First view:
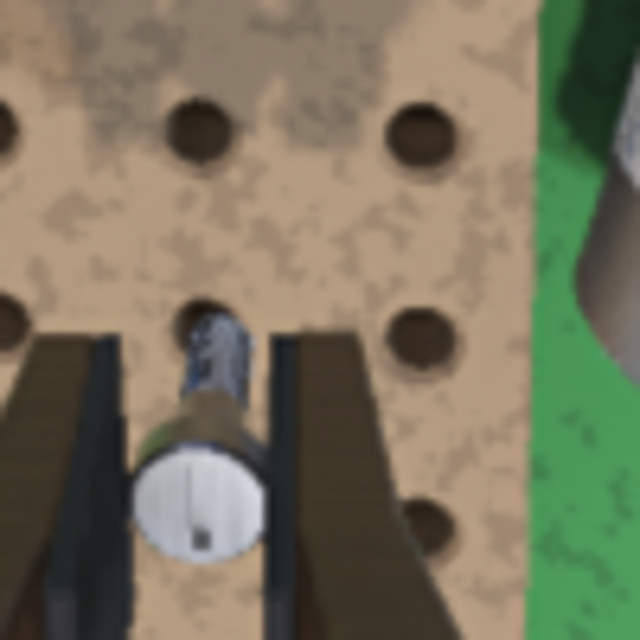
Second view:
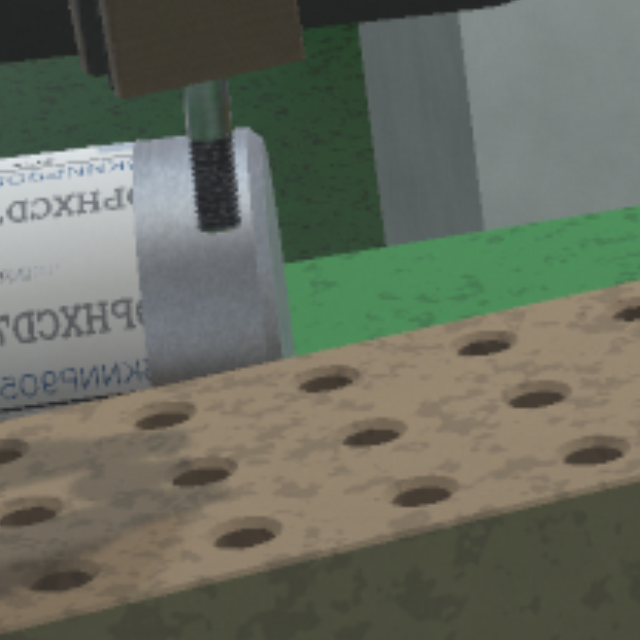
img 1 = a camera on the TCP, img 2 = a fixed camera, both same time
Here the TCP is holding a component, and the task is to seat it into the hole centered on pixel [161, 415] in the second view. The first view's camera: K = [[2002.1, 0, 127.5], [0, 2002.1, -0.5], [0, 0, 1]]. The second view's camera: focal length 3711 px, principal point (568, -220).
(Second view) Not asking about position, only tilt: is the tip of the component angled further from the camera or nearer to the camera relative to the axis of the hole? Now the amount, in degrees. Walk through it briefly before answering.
Tip at (219, 226)
10 mm back along its center line: (211, 150)
If it were straight, that would be at (209, 152)
The difference has a component of 1.2 px further from the camera
At about 2.24 px/mm, that's 1.2 / 2.24 = 0.5 mm
Its back end leans asin(0.5 / 10) = 3° that way, so its tip points nearer to the camera
Final answer: Nearer, 3°
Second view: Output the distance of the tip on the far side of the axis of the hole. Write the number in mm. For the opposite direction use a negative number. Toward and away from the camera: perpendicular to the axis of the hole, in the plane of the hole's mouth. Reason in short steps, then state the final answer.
The second view: tip at (219, 226), hole at (161, 415)
The first view: tip at (222, 343), hole at (420, 140)
Let g be the gap along the axis, d the offset away from the second view's camera, and s the offset to the right in the second view
s ≈ 10.8 mm
In the second view it looks 22.3 mm out along the axis: 0.94 g + 0.35 d = 22.3
In the first view it looks -16.2 mm across the axis (right is positive): 0.99 d - 0.12 s = -16.2
Solving: g = 29.3 mm, d = -15.1 mm
Final answer: -15.1
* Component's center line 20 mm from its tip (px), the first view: (204, 471)
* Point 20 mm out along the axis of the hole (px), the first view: (414, 224)
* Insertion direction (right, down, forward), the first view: [0.16, -0.31, 0.94]
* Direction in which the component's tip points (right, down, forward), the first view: [0.12, -0.35, 0.93]
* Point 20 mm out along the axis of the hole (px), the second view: (141, 272)
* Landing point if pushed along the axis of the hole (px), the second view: (248, 442)
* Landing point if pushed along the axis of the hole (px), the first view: (256, 207)
